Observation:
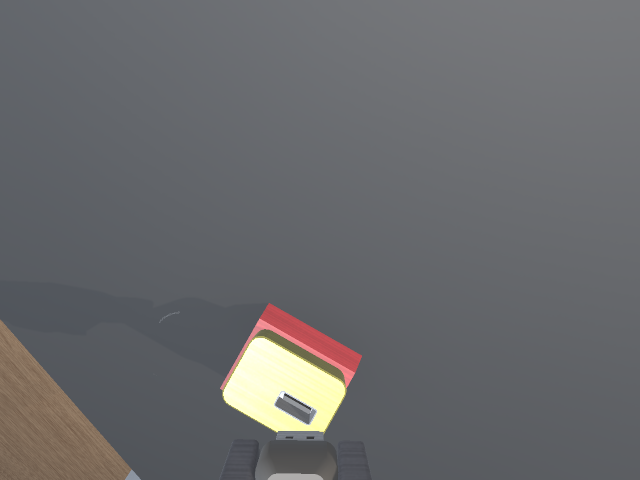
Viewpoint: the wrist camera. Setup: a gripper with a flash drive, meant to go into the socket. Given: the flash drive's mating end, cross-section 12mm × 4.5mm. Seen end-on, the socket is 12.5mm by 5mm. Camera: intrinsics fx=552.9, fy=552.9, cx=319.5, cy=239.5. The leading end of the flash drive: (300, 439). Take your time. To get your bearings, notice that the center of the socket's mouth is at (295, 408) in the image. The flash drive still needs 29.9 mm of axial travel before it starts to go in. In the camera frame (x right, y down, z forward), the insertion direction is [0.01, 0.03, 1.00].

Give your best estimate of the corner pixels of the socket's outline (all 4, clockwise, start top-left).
(282, 391), (316, 411), (308, 424), (274, 405)

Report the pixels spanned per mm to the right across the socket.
3.2

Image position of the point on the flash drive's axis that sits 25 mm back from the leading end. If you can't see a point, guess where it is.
(296, 476)

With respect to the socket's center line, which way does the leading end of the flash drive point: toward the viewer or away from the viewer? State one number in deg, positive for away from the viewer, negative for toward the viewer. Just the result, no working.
+1

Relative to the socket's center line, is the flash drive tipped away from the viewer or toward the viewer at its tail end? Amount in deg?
toward, 1 deg

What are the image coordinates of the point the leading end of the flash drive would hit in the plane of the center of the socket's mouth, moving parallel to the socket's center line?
(304, 407)

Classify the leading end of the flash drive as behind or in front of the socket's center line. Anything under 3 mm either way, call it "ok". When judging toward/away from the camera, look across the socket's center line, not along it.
ok

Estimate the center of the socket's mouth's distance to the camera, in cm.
18.3 cm

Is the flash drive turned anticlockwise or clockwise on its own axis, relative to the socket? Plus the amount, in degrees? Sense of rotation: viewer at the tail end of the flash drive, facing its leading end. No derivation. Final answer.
anticlockwise, 29 deg

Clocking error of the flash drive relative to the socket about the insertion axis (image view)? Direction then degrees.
CCW 29 deg

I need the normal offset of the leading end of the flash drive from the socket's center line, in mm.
2.9 mm
